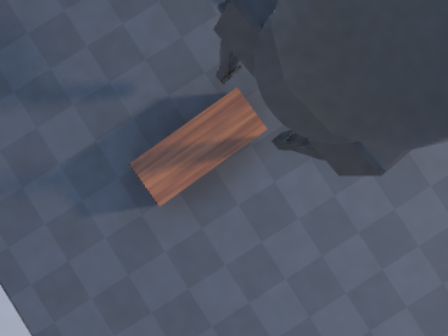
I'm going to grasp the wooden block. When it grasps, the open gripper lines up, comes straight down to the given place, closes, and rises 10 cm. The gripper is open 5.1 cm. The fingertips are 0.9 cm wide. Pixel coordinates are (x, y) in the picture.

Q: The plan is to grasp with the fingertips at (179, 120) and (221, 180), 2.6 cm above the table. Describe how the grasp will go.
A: It's held firmly, and lifts cleanly.
